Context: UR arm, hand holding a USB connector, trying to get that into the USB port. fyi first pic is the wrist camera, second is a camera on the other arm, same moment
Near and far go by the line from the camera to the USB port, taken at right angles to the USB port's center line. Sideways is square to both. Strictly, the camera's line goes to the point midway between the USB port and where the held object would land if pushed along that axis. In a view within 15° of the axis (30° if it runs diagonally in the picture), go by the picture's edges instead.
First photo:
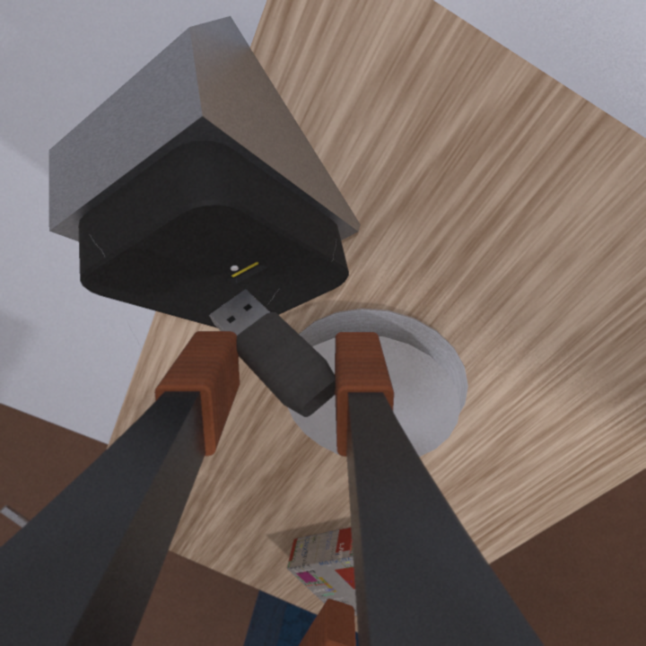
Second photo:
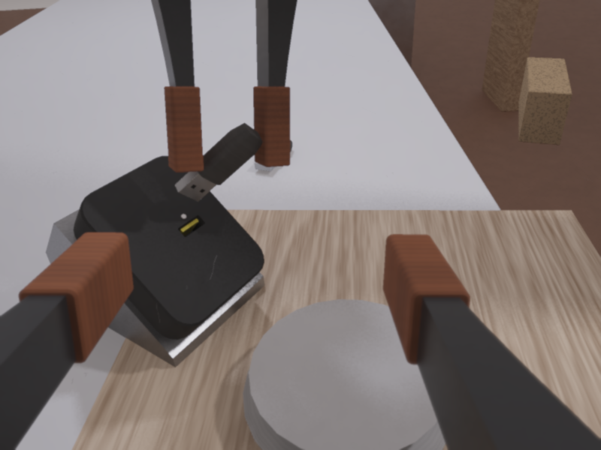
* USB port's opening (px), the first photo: [246, 273]
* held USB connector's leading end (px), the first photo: [229, 306]
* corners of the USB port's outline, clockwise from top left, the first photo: [225, 279], [257, 261], [268, 266], [236, 283]
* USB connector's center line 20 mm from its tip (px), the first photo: [274, 351]
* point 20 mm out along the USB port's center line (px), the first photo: [257, 336]
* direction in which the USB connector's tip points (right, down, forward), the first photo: [-0.65, -0.58, 0.50]
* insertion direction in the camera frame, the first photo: [-0.20, -0.91, 0.36]
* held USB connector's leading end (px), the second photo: [186, 193]
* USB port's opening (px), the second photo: [191, 225]
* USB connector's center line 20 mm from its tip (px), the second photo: [221, 162]
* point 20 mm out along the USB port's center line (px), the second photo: [208, 202]
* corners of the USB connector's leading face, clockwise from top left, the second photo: [174, 184], [194, 194], [198, 202], [177, 192]
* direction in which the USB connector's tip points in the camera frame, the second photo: [-0.75, 0.61, 0.26]
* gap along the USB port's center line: 13.2 mm
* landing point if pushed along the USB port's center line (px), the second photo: [176, 209]
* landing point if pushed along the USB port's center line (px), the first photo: [223, 263]
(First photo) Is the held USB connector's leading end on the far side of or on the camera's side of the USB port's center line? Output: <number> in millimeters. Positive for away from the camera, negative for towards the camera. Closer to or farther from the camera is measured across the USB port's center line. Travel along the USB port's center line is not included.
-7.5
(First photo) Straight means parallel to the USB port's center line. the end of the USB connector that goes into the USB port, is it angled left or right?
left
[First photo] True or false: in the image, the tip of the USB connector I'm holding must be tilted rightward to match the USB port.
True
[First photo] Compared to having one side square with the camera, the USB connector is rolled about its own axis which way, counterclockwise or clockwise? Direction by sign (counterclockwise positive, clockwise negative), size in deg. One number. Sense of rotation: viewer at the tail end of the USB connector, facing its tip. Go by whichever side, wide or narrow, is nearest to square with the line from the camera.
-12
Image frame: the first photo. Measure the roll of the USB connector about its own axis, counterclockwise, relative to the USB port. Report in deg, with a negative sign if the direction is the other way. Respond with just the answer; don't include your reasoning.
-32
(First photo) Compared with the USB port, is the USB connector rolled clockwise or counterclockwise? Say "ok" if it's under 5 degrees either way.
clockwise
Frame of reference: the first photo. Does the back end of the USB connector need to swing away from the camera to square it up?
Yes
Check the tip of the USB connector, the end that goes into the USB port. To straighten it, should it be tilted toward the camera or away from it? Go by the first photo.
Toward the camera
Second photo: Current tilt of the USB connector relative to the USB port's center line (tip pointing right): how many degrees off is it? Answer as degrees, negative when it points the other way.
-13
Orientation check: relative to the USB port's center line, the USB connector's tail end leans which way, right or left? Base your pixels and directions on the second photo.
right
